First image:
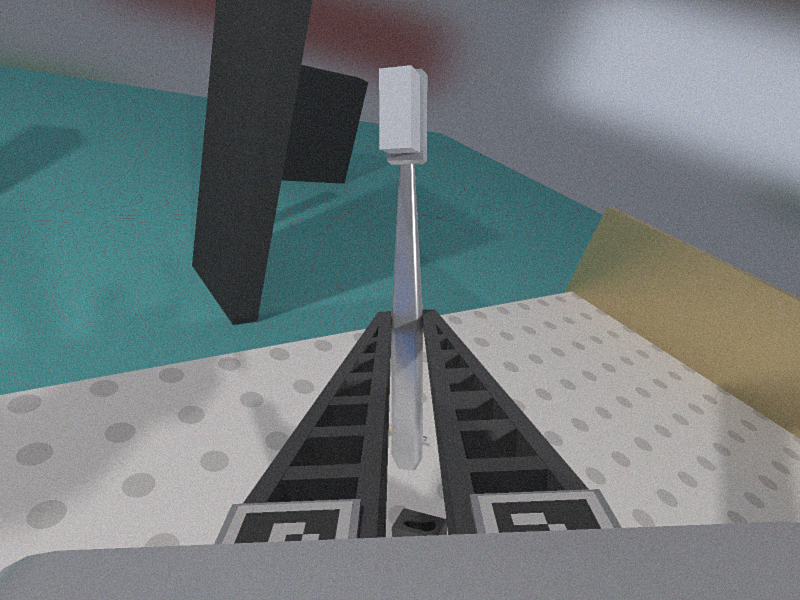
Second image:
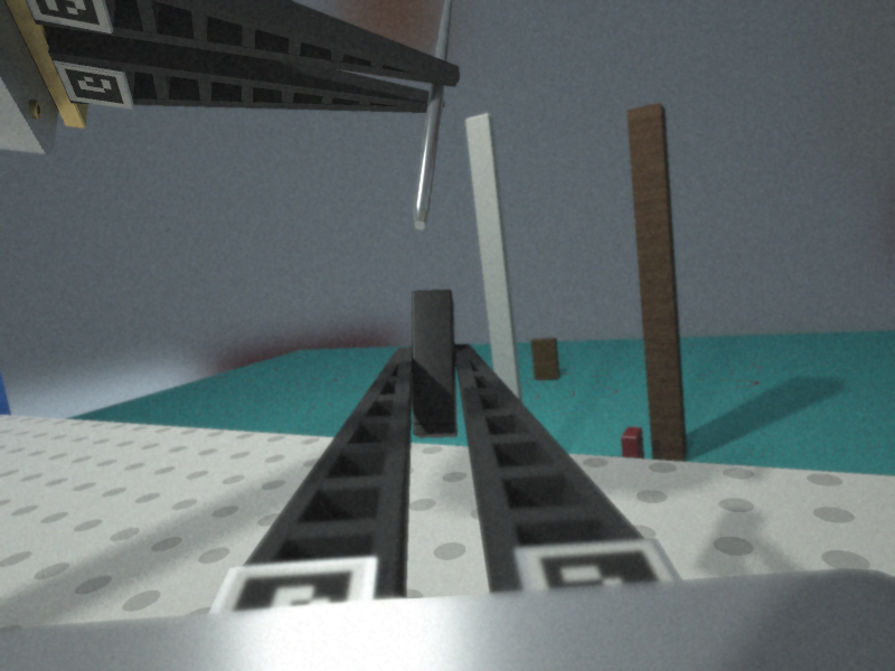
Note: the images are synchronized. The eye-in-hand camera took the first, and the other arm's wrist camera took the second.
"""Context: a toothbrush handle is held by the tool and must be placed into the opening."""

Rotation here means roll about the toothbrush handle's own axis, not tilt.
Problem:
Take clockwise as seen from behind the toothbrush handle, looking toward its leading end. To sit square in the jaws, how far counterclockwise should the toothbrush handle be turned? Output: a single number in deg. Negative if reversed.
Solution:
17

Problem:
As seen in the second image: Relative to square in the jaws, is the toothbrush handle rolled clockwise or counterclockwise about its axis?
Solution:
counterclockwise

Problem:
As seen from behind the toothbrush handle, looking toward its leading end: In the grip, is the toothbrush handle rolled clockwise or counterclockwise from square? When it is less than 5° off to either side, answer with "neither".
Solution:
clockwise

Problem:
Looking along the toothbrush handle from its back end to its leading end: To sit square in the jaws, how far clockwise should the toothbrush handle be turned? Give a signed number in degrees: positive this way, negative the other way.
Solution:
-17
